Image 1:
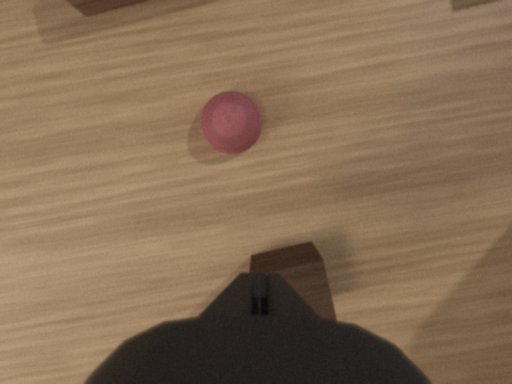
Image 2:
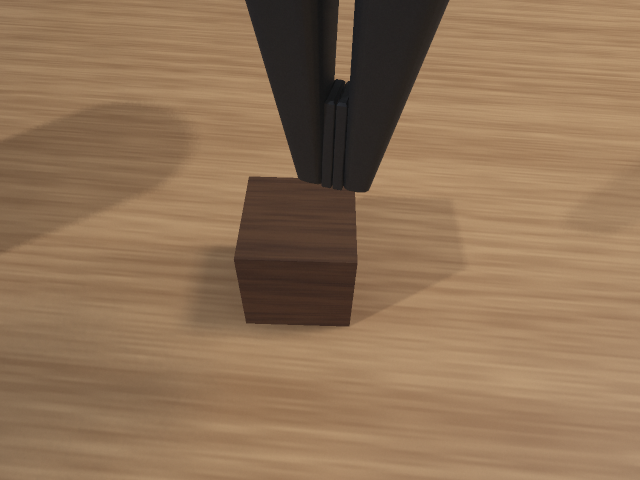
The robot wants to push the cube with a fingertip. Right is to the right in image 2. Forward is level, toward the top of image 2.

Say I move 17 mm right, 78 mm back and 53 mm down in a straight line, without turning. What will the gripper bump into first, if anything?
Nothing
